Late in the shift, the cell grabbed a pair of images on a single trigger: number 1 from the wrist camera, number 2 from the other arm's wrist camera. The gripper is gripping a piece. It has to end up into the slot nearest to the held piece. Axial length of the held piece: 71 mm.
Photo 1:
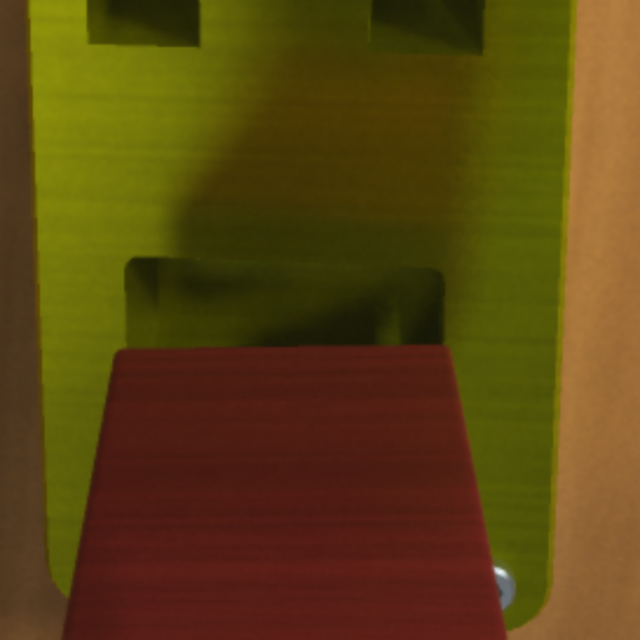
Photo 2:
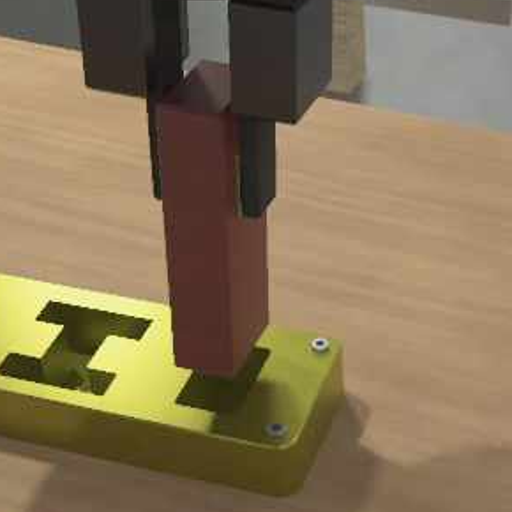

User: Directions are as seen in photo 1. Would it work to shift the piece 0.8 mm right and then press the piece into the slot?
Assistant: Not yet. That move goes the wrong way. Tilt the piece's back end 5.4 deg left, pivoting on its tip. Shift the piece 0.8 mm left. Then slide it straight in.
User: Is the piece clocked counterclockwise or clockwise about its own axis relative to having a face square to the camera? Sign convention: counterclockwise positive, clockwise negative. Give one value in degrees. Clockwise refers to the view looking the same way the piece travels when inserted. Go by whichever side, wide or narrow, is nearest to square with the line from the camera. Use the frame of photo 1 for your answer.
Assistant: -0.2
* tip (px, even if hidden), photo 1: (283, 432)
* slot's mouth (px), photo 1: (283, 355)
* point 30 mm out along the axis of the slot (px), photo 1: (240, 638)
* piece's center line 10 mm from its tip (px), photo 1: (283, 527)
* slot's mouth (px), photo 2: (223, 376)
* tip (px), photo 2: (222, 346)
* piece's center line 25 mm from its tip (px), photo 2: (218, 261)
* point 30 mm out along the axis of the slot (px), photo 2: (211, 282)
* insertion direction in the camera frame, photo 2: [0.02, 0.74, 0.67]
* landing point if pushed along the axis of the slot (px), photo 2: (226, 374)
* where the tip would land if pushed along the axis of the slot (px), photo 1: (293, 360)
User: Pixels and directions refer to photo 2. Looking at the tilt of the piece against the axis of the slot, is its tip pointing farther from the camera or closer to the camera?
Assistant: closer
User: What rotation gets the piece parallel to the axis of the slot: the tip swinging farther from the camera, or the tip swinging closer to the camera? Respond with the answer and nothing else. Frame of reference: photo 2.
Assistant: farther
